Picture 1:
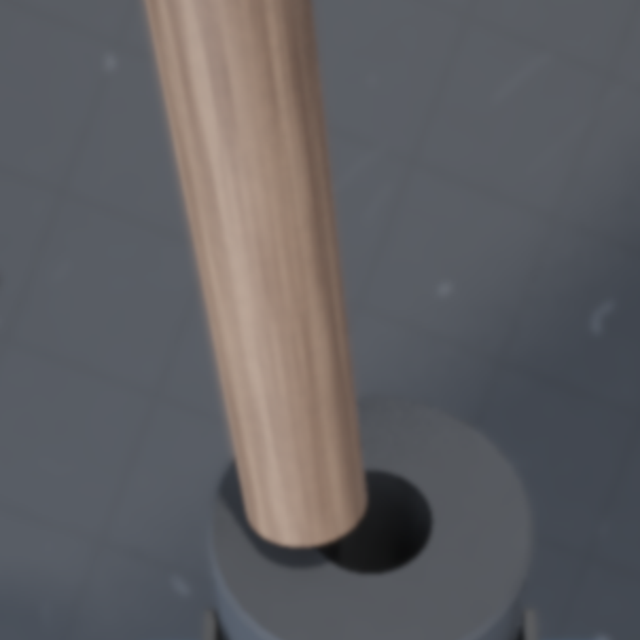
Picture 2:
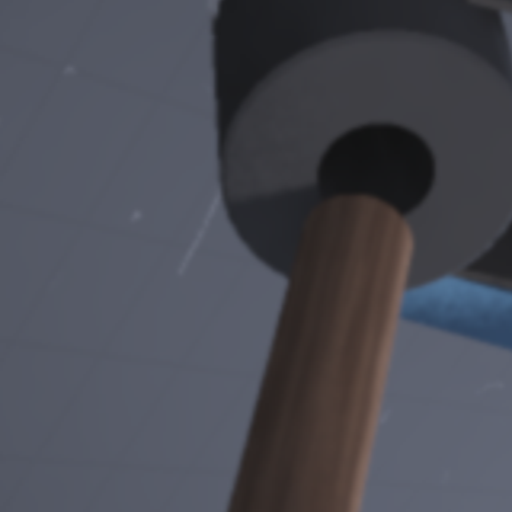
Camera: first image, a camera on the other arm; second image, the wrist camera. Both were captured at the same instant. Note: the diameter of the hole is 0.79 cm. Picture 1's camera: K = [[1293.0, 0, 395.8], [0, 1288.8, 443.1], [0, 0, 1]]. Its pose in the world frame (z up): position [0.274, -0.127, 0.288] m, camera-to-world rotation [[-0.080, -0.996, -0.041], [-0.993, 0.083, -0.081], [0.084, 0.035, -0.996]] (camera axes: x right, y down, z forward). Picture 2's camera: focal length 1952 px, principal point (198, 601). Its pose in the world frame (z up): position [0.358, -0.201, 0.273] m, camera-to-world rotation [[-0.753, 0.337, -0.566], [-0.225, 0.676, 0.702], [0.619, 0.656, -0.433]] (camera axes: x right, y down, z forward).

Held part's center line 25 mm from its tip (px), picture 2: (297, 493)
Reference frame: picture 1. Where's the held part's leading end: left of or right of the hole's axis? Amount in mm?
Left, 4.0 mm
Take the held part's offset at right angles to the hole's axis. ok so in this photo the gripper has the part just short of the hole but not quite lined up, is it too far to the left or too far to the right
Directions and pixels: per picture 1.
too far to the left
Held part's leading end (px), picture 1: (306, 502)
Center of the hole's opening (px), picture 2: (376, 174)
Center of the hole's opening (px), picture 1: (370, 520)
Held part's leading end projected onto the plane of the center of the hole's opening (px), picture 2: (354, 221)
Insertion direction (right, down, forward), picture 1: [-0.02, 0.59, 0.81]
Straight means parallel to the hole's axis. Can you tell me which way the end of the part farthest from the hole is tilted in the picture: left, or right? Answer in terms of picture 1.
Left
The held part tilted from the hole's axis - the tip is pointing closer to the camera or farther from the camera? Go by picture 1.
Closer
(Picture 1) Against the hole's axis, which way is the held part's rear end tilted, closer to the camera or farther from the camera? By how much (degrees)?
Farther, 12 deg
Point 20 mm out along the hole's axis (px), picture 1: (371, 310)
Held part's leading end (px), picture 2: (356, 241)
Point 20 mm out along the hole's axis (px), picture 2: (405, 367)
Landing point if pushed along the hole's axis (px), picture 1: (308, 521)
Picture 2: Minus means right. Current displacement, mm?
1.9 mm
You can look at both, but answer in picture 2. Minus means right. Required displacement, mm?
-1.9 mm
